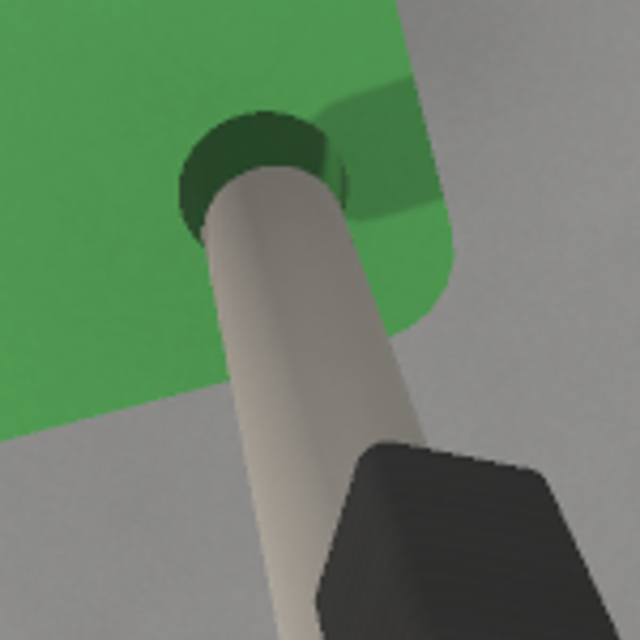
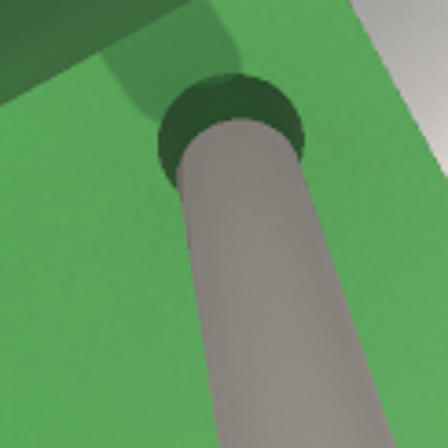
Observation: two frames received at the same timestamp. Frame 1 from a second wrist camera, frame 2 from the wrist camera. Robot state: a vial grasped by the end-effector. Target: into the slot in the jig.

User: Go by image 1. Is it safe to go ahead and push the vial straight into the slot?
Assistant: Yes. It's lined up and straight, so slide it straight in.
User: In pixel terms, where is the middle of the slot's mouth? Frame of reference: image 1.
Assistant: (263, 190)
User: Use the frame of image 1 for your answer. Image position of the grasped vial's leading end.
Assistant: (272, 225)
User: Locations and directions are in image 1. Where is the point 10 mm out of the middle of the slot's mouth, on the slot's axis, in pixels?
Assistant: (280, 255)
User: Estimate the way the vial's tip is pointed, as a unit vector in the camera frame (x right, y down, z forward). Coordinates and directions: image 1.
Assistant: [-0.02, -0.32, 0.95]
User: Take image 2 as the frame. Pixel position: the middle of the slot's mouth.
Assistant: (230, 143)
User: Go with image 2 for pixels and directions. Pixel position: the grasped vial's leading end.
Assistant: (237, 171)
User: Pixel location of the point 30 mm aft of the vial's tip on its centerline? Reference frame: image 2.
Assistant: (289, 381)
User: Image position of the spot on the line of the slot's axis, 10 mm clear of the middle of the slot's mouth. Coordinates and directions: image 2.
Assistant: (244, 196)
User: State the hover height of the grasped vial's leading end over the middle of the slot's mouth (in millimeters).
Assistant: 5.5 mm
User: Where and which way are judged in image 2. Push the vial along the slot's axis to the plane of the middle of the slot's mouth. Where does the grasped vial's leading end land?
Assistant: (230, 143)
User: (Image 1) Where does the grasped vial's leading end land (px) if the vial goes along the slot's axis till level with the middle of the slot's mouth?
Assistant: (262, 190)
